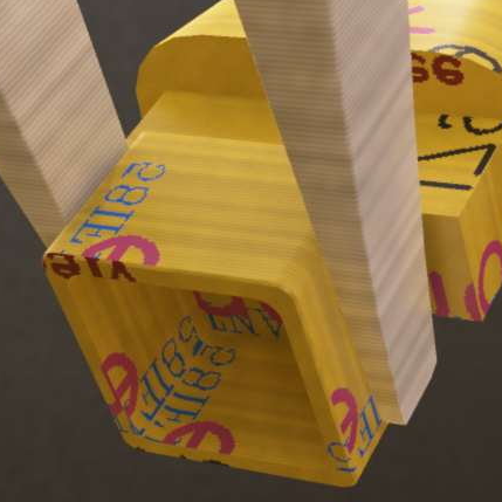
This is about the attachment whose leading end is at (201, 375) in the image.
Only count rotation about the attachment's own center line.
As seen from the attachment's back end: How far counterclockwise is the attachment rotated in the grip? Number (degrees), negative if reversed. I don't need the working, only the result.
0.0
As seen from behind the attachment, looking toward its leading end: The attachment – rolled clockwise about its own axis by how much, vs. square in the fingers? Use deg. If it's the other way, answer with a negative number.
0.0
